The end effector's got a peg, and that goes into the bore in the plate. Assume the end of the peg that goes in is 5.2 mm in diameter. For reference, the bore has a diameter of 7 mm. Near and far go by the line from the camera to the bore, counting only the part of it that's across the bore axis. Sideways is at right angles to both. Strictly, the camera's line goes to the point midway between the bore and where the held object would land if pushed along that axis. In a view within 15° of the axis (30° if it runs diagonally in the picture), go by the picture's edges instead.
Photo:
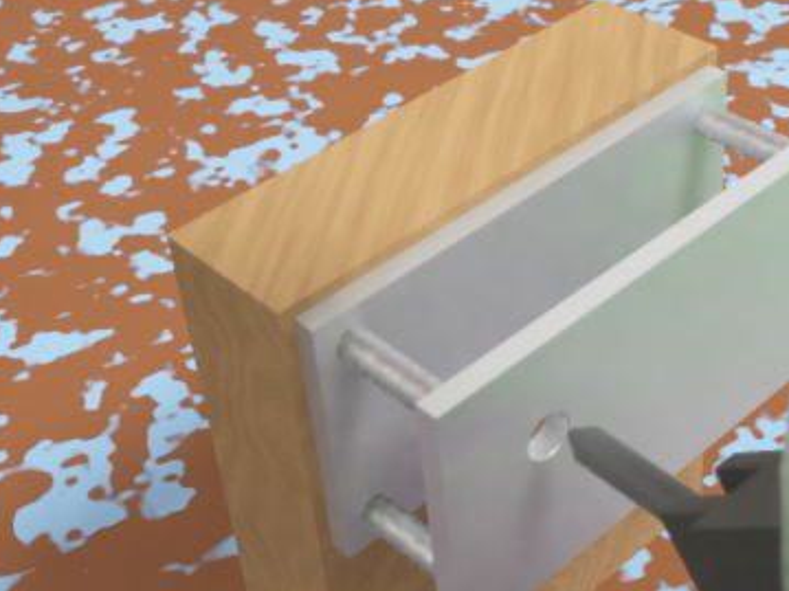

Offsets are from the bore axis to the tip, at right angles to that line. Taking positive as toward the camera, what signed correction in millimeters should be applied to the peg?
-2.4 mm
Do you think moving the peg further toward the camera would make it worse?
Yes
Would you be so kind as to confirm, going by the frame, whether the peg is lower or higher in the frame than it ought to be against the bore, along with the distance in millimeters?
Higher, 1.9 mm
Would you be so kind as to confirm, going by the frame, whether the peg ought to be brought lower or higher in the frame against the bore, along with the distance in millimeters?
Lower, 1.9 mm
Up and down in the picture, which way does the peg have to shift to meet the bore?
Down
